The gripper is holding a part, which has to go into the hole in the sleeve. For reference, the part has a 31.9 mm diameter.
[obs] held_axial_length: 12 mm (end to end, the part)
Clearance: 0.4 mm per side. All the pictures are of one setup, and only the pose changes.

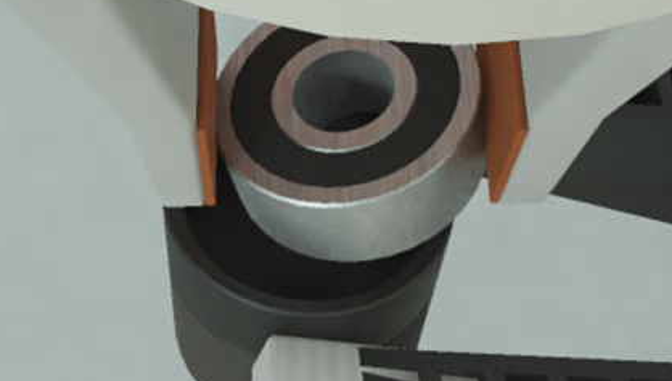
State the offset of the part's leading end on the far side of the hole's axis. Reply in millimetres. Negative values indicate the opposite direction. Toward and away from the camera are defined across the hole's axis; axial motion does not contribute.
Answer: +2
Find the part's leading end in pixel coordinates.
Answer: (359, 150)

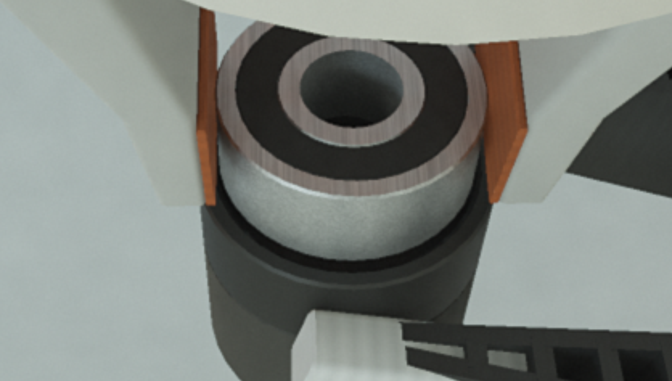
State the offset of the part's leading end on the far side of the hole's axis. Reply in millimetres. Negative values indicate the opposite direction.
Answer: 0
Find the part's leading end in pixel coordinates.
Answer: (346, 153)

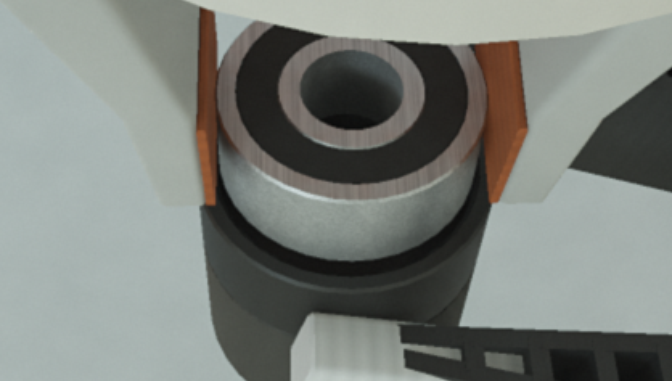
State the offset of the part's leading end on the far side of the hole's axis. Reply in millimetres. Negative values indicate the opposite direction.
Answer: 0
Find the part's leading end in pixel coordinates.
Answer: (346, 151)

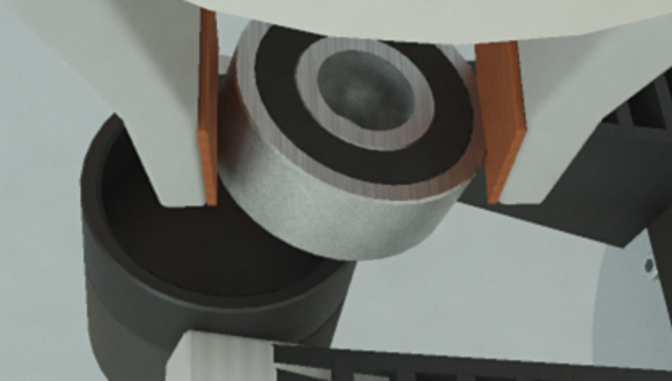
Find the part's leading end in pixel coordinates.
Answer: (333, 151)

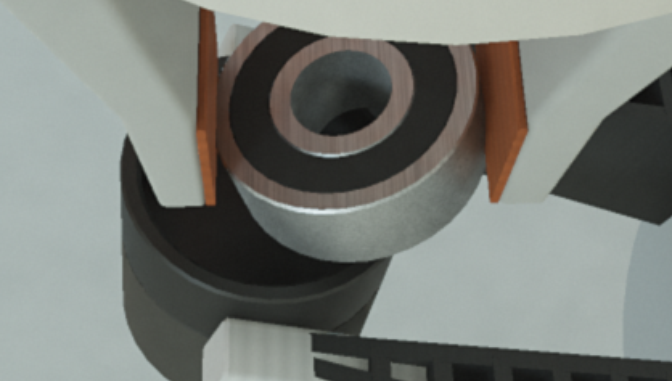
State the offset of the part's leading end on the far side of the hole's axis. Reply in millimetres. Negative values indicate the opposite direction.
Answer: +2
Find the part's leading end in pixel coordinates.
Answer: (360, 147)

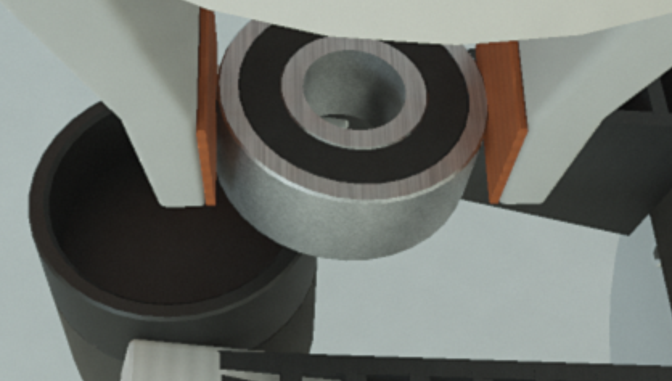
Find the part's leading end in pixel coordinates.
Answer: (340, 151)
